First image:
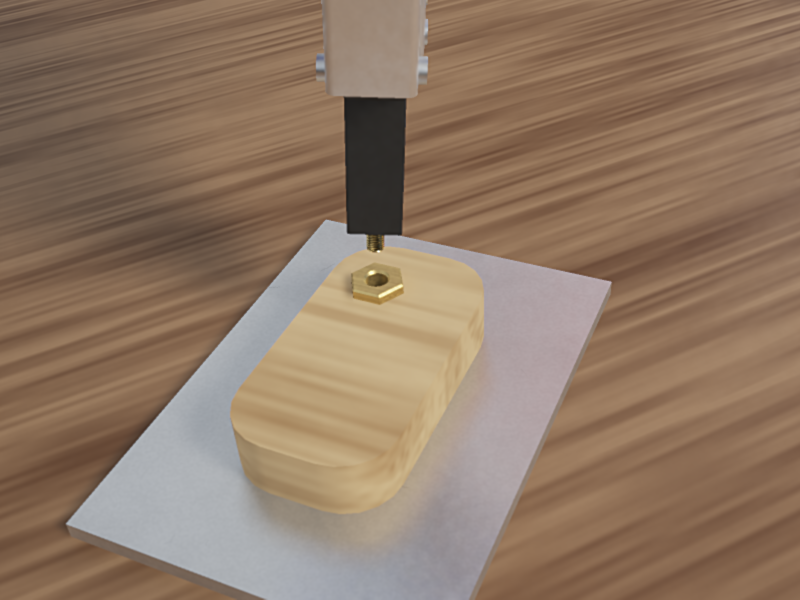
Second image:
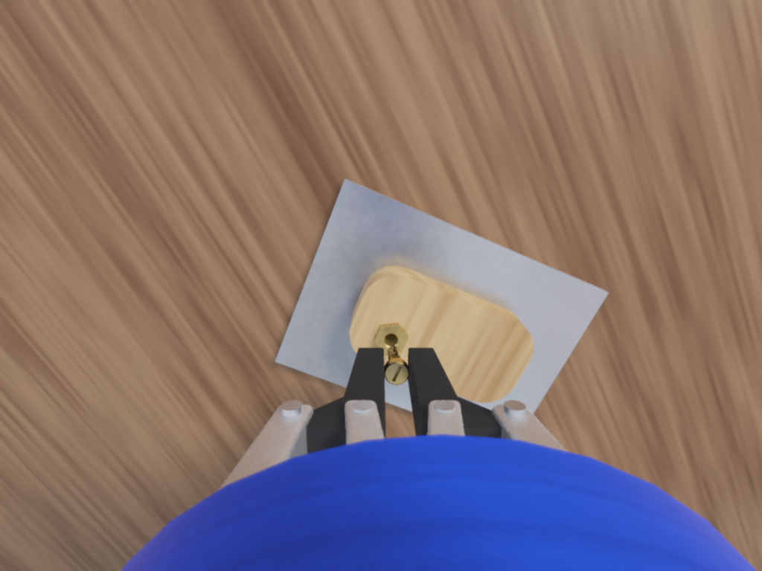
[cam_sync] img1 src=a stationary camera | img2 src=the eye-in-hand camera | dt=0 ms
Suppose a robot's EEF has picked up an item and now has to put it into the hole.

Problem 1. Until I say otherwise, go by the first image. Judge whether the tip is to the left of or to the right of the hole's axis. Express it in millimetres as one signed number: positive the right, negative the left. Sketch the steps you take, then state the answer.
Tip at (375, 247), hole at (376, 278)
Gap along the axis ≈ 9.0 mm
Pushed straight in, it lands at (378, 279)
Its miss has a component of 1.3 px to the right
Scale that way ≈ 4.46 px/mm
Offset = 1.3 / 4.46 = 0.3 mm
=> 0.3
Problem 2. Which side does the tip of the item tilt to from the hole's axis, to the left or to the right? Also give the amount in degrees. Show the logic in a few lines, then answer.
Tip at (375, 247)
10 mm back along its center line: (375, 210)
If it were straight, that would be at (372, 209)
The difference has a component of 3.5 px to the right
At about 4.72 px/mm, that's 3.5 / 4.72 = 0.7 mm
Its tail end leans asin(0.7 / 10) = 4° that way, so its tip points to the left
=> 4 deg left
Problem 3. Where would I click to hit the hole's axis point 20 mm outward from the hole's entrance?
(370, 204)
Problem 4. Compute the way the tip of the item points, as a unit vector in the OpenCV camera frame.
[-0.02, 0.76, 0.65]
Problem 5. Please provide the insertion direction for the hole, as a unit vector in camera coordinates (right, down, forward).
[0.05, 0.77, 0.63]
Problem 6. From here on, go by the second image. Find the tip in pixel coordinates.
(393, 350)
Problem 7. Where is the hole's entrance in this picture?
(391, 340)
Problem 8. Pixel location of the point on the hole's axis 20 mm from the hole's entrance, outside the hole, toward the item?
(392, 367)
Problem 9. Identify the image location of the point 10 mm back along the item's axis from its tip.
(395, 362)
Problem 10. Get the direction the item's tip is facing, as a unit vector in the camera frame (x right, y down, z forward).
[-0.02, -0.24, 0.97]
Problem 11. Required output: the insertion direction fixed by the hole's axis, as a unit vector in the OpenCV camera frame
[0.00, -0.32, 0.95]
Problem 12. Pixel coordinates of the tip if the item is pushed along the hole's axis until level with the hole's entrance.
(392, 339)
